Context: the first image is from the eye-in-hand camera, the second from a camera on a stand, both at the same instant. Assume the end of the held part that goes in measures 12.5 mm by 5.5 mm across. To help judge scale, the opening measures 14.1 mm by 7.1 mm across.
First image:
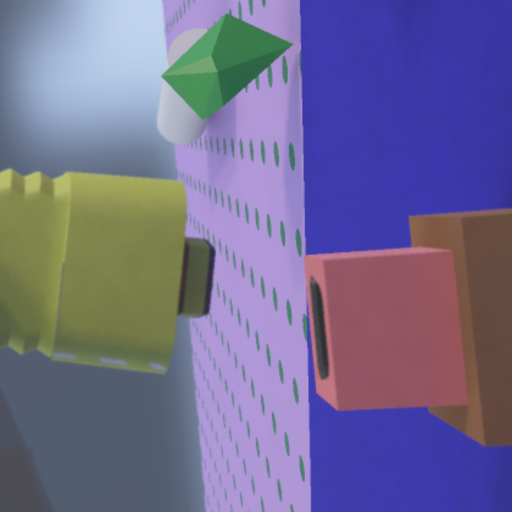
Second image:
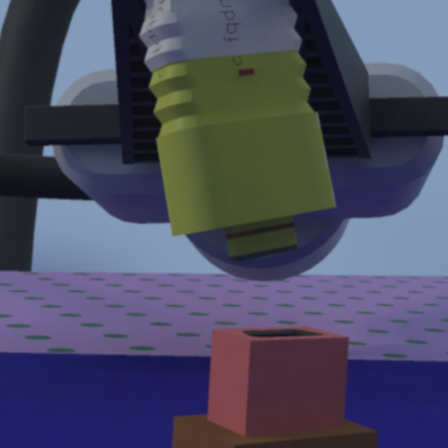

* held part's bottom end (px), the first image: (208, 280)
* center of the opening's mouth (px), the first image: (319, 329)
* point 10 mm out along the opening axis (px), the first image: (248, 333)
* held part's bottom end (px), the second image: (262, 256)
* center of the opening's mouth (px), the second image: (280, 333)
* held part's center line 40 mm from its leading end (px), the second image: (220, 30)
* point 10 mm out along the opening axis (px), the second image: (283, 279)
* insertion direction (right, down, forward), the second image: [-0.06, 1.00, 0.06]
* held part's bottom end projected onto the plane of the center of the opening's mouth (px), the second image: (257, 338)
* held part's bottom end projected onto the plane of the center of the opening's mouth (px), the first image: (307, 273)
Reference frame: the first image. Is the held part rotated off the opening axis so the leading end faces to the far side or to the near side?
far side
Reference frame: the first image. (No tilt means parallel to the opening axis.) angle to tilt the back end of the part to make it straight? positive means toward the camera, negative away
-10°
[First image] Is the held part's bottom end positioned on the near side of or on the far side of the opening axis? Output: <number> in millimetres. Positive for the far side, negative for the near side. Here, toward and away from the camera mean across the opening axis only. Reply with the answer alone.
+4
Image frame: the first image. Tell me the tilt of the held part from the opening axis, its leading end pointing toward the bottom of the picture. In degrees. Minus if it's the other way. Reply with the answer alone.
+10
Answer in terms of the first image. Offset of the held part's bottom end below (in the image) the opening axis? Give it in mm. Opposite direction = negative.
-8
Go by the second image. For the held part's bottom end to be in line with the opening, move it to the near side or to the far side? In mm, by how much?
far side, 8 mm
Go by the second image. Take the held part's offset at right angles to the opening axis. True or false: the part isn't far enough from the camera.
True
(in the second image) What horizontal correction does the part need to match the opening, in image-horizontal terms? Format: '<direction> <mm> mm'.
right 4 mm
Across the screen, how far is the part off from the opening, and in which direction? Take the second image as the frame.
4 mm to the left
